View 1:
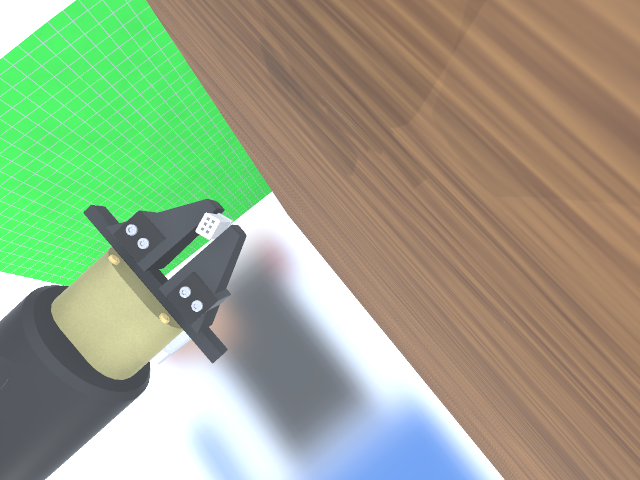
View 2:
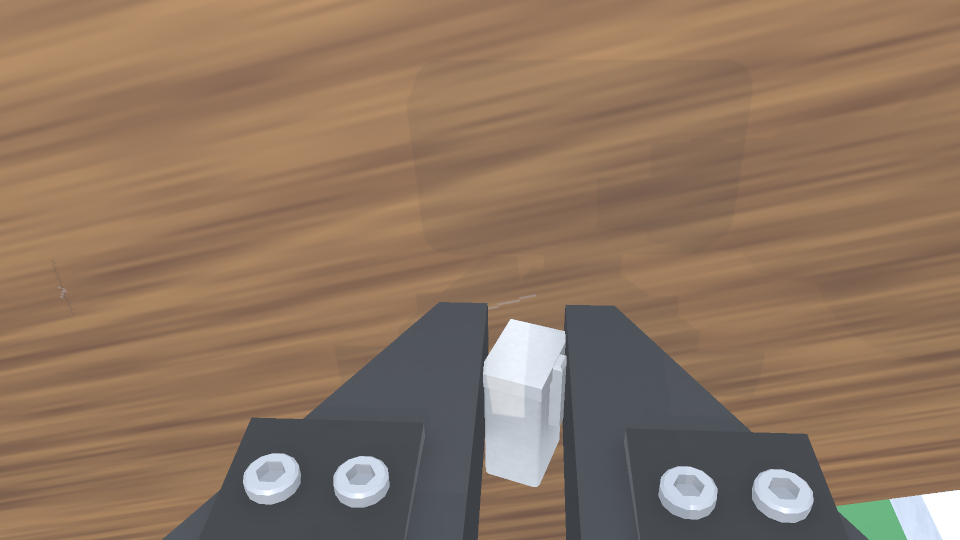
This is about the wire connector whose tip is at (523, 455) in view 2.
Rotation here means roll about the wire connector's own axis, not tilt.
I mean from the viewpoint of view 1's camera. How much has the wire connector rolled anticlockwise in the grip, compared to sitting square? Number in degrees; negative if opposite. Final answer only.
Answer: 19

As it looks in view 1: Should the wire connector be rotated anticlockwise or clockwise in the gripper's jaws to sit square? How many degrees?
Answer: Clockwise, 19°

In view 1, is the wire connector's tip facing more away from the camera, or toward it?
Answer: Toward
